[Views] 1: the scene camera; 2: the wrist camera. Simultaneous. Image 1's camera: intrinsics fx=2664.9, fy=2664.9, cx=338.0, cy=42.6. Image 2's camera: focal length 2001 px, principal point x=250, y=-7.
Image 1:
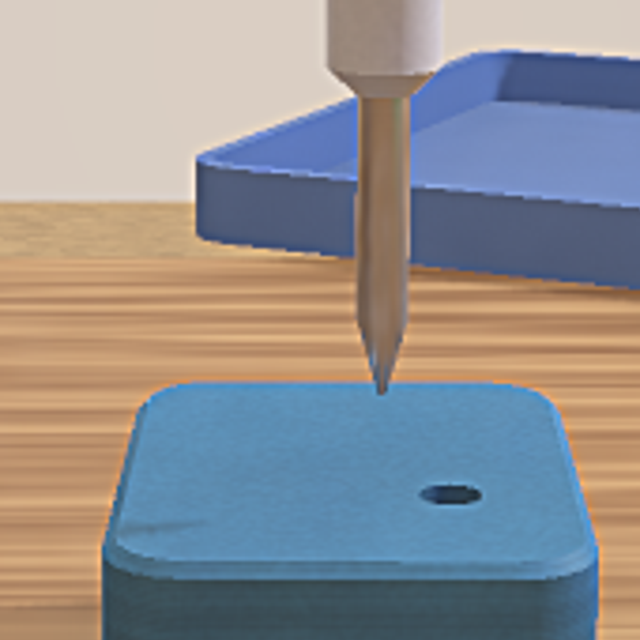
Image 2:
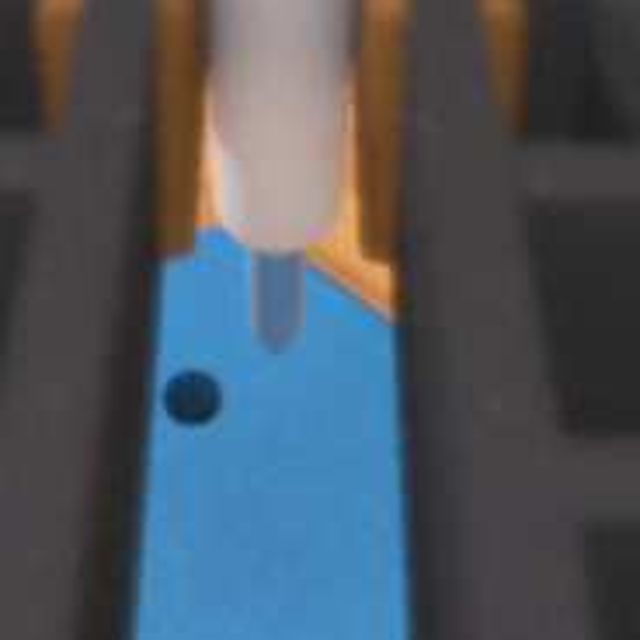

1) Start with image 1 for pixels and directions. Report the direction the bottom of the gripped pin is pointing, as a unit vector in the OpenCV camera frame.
[0.00, 0.99, 0.15]
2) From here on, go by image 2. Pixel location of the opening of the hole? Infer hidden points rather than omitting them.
x=192, y=397
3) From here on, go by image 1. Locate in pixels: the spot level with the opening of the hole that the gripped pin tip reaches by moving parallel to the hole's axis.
x=381, y=510
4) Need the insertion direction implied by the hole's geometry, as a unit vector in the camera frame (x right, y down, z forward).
[0.00, 0.99, 0.15]
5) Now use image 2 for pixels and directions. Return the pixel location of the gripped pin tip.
x=275, y=355
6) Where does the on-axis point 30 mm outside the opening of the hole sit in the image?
x=180, y=215
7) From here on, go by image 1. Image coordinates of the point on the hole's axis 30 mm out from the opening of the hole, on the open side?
x=454, y=104
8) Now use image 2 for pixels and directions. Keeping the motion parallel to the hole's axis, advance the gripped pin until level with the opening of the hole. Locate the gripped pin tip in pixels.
x=275, y=402
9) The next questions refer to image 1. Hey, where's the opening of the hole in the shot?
x=450, y=494
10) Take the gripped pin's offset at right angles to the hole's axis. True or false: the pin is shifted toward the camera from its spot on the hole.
True
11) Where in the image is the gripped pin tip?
x=382, y=395
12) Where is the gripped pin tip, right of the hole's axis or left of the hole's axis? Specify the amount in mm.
5 mm left
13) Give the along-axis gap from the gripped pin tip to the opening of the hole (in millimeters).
9
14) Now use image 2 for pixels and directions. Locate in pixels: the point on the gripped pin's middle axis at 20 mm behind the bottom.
x=277, y=228
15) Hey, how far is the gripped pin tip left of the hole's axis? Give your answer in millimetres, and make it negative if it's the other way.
-7
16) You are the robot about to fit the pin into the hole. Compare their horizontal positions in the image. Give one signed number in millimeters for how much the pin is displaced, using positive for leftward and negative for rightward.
-7 mm
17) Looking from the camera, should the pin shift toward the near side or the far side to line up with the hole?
Far side
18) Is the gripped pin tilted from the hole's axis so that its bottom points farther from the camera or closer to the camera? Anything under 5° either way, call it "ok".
ok
